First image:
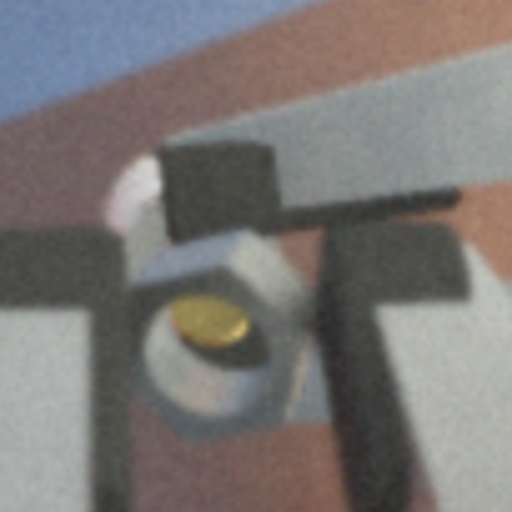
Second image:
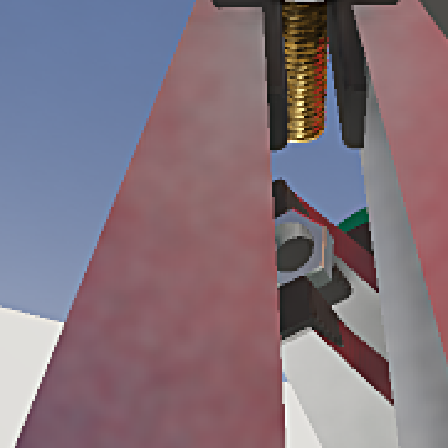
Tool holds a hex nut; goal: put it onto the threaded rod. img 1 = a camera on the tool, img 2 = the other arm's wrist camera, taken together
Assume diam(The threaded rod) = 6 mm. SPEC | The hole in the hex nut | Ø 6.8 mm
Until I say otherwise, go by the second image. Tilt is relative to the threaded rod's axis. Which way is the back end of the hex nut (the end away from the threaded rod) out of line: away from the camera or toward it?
Away from the camera
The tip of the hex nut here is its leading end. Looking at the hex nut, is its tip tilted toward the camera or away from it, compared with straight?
toward
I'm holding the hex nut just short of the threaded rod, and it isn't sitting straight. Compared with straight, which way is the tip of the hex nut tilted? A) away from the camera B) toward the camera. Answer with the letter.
B
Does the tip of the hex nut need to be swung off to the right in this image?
Yes.
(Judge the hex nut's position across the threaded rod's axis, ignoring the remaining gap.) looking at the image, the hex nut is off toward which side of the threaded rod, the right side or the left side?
the left side
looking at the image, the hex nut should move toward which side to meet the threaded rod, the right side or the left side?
the right side
